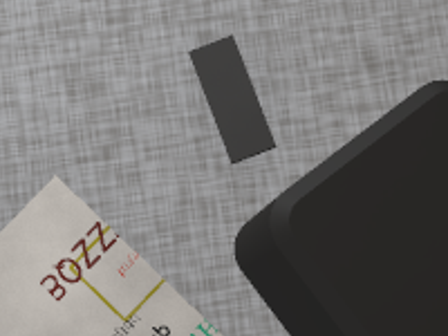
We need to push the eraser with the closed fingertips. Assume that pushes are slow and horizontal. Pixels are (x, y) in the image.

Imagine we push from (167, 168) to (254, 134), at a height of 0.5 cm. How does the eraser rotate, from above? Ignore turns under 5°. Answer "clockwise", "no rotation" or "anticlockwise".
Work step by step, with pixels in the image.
In the image, it goes mostly right.
The center of mass is at (232, 100).
The push's line passes below the center of mass.
Pushing right, below the center of mass, turns it counterclockwise.
Answer: anticlockwise
